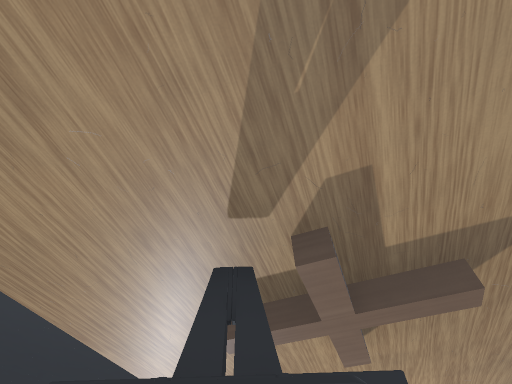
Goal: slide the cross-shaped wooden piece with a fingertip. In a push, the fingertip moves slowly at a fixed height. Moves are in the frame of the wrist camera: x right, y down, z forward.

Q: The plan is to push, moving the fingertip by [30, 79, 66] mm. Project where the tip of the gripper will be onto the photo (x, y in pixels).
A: [284, 361]

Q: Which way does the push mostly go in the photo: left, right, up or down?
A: down

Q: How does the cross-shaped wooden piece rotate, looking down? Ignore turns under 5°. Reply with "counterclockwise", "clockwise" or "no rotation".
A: counterclockwise

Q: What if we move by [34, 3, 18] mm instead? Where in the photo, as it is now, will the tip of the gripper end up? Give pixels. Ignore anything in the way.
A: [303, 266]

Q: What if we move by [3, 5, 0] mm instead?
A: [240, 280]

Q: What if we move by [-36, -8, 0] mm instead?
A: [153, 251]
